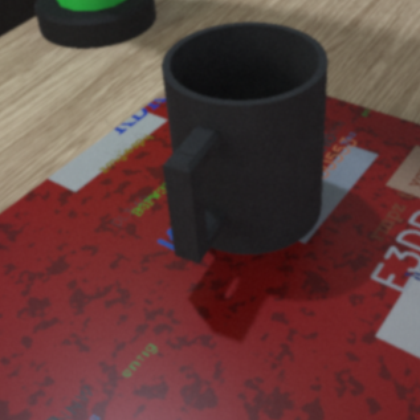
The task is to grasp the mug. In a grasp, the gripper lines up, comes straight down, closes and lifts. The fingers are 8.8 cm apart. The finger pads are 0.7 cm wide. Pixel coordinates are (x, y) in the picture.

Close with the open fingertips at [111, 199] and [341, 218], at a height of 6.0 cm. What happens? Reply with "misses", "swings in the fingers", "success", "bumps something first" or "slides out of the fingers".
misses
